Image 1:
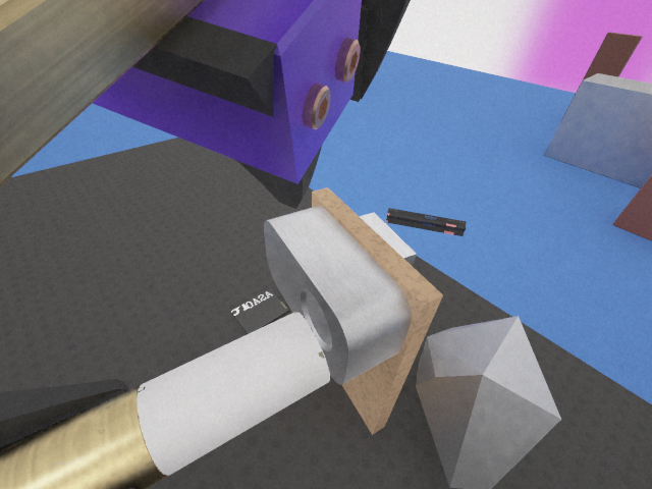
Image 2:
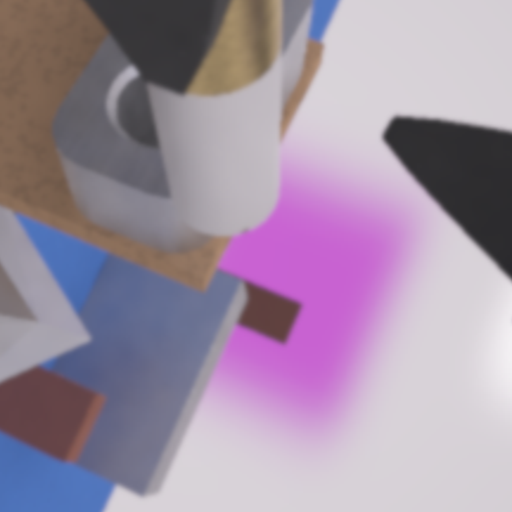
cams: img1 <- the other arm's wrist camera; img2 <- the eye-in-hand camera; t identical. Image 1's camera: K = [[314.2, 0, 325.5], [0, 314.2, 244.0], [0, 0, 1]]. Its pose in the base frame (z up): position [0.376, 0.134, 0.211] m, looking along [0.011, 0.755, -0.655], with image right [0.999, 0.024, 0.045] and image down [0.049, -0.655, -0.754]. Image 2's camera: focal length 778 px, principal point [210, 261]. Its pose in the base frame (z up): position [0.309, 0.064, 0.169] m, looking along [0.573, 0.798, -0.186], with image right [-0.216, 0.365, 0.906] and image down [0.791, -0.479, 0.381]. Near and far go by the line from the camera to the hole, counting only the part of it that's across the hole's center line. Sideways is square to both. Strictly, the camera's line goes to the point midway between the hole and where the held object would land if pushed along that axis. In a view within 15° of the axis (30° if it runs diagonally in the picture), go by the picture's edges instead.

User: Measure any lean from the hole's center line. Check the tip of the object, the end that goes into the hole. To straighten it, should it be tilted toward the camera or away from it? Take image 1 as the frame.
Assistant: Away from it

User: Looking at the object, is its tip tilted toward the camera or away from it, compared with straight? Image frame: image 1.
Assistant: toward

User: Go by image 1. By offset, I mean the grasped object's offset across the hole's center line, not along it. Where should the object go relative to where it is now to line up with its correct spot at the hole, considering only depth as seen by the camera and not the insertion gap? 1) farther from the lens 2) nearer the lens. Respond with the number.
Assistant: 1

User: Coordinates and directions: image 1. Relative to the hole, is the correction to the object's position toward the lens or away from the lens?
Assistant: Away from the lens

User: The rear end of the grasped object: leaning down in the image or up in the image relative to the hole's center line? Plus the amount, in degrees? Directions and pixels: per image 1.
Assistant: down, 2°

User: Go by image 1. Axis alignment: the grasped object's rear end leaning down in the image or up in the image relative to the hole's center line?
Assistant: down
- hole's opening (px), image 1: [315, 320]
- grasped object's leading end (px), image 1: [312, 345]
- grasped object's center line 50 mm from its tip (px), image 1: [78, 468]
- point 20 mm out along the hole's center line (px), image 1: [260, 344]
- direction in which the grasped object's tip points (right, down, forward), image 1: [0.87, -0.35, 0.35]
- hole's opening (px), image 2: [164, 102]
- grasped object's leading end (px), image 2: [225, 190]
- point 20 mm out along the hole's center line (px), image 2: [157, 32]
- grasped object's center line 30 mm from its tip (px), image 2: [213, 72]
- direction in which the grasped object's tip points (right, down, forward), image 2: [0.07, 0.45, 0.89]
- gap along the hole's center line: 12.2 mm
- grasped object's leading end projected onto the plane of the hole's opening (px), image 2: [224, 223]
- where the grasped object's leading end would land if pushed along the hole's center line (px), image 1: [353, 325]

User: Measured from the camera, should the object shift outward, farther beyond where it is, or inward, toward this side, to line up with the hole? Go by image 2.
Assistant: Outward
